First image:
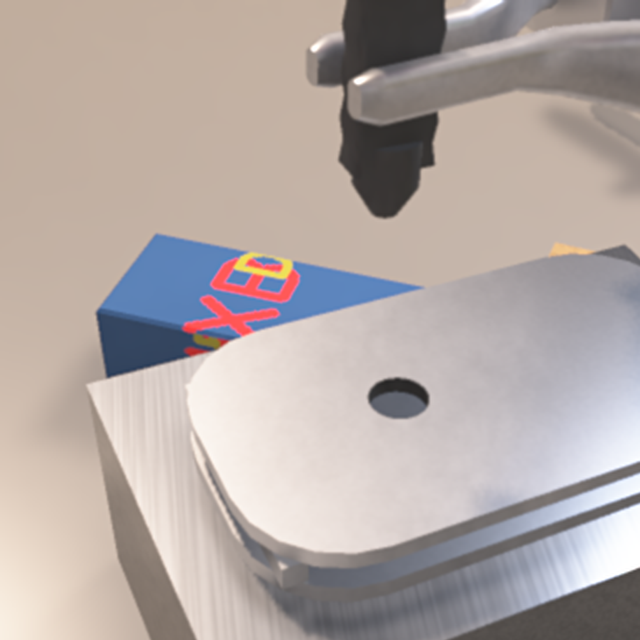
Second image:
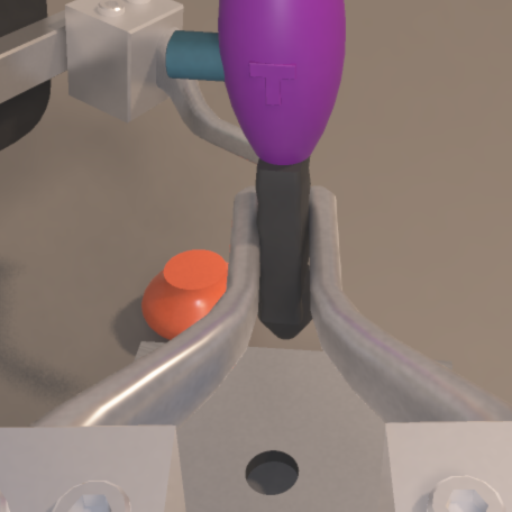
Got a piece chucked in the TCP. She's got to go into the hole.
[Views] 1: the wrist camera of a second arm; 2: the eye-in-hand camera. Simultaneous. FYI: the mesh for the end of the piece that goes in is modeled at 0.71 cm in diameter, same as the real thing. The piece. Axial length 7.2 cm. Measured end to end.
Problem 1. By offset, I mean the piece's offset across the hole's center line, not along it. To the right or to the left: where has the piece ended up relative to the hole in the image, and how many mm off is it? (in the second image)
To the right, 2.8 mm

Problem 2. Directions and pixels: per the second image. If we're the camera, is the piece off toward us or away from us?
away from us

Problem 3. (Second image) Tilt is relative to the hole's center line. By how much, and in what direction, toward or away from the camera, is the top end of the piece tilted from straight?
1.5° toward the camera

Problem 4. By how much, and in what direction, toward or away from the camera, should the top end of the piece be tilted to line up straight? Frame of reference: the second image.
1.5° away from the camera
